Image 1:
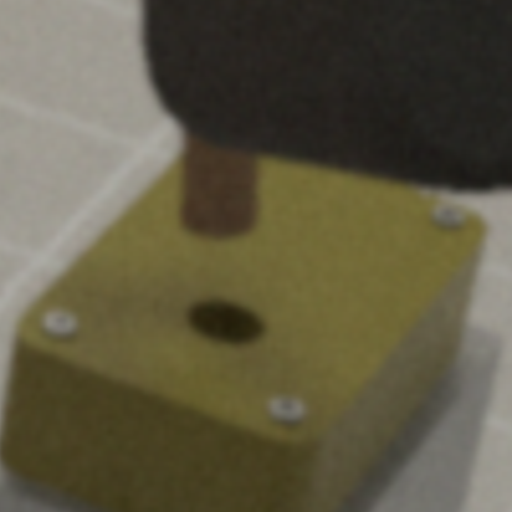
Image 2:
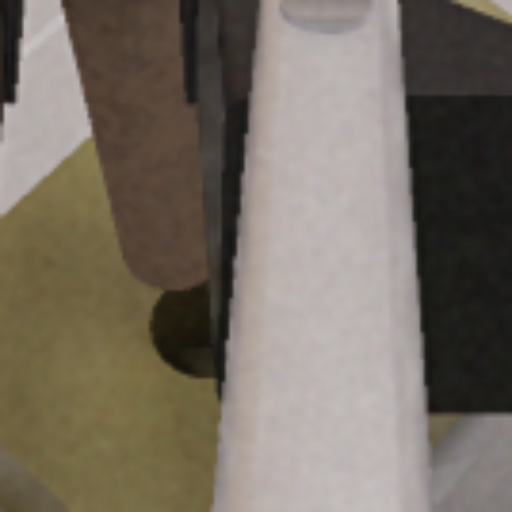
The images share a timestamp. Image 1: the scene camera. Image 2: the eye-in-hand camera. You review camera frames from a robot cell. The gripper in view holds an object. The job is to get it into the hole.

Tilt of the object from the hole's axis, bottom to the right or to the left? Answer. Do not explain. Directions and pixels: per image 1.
right
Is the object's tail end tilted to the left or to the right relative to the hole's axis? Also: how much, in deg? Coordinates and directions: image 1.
left, 9°
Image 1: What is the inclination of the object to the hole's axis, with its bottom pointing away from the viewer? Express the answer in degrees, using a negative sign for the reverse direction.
-1
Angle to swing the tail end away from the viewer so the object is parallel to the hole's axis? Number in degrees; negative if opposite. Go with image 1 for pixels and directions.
-1
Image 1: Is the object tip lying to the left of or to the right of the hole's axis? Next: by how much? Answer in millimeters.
left, 3.4 mm
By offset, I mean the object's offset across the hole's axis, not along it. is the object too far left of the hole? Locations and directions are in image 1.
yes
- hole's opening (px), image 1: (226, 322)
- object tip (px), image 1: (218, 221)
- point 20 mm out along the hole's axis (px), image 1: (252, 188)
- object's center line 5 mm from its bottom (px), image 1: (219, 186)
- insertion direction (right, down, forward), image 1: [-0.10, 0.86, 0.49]
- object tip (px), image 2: (174, 242)
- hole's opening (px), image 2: (203, 326)
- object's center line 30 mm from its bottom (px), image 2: (132, 36)
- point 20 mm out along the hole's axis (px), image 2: (211, 227)
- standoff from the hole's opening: 14.5 mm
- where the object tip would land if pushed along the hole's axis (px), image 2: (171, 312)
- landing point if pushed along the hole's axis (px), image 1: (199, 317)
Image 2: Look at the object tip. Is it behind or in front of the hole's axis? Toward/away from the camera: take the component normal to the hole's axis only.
behind
